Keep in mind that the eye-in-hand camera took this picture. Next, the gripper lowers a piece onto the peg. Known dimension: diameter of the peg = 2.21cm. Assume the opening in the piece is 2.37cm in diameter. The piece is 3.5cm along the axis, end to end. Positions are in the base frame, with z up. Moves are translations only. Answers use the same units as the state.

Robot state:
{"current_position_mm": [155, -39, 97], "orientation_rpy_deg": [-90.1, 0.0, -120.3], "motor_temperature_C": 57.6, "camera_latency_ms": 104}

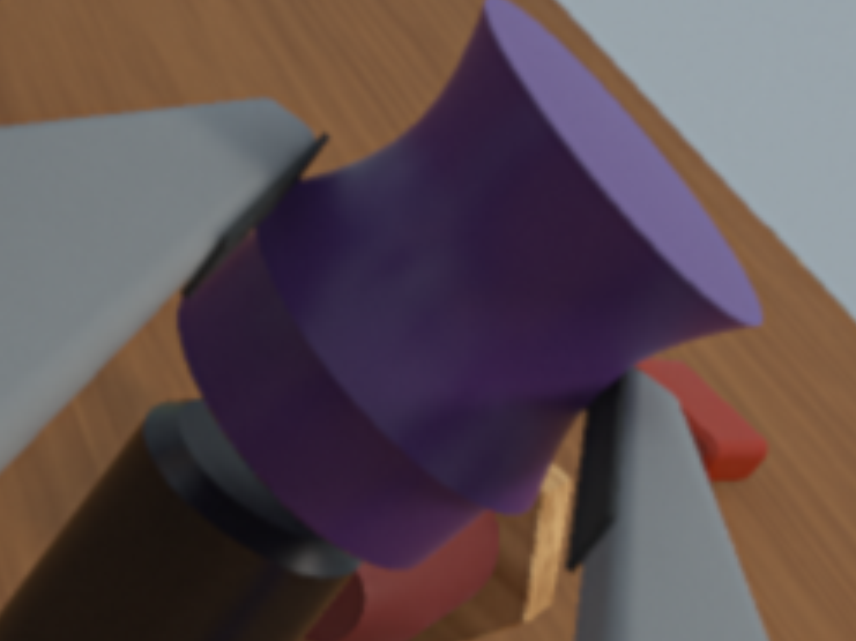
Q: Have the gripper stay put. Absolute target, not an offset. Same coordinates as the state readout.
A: [155, -39, 97]
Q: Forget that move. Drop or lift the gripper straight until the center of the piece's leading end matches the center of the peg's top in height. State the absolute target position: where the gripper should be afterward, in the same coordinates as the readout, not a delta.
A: [155, -39, 90]
